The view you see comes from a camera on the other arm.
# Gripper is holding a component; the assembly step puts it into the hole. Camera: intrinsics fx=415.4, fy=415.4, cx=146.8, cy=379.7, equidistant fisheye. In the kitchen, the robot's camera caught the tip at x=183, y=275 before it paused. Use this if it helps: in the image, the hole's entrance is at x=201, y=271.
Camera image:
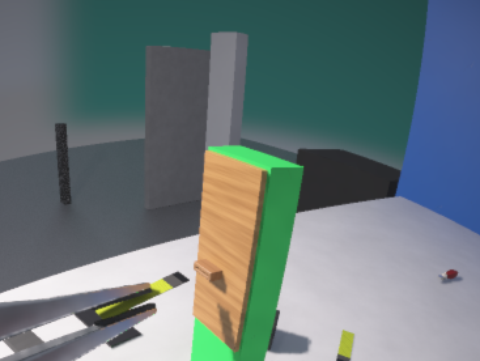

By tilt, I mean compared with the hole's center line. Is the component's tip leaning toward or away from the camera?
It's leaning toward the camera.
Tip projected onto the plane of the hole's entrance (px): x=201, y=271
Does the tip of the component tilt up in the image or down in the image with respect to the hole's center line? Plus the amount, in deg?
Up, 10.2°
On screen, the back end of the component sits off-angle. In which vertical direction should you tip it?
Up
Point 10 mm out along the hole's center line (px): x=185, y=275
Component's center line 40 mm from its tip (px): x=114, y=308
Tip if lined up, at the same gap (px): x=183, y=275
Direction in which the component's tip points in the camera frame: [0.86, -0.47, 0.22]
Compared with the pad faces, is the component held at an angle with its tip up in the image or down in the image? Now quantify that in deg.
Up, 8.7°
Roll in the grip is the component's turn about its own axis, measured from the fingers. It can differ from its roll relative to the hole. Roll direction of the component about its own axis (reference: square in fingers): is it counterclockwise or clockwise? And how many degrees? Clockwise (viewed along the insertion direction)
Can't tell exactly from this view: probably between 30.0° clockwise and 2.0° clockwise. I'd look again from closer, or from another side.
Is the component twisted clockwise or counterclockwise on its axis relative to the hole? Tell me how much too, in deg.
Hard to tell from this view: probably between 4.0° clockwise and 24.0° counterclockwise. A closer look or another angle would help.
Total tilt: 11.7°
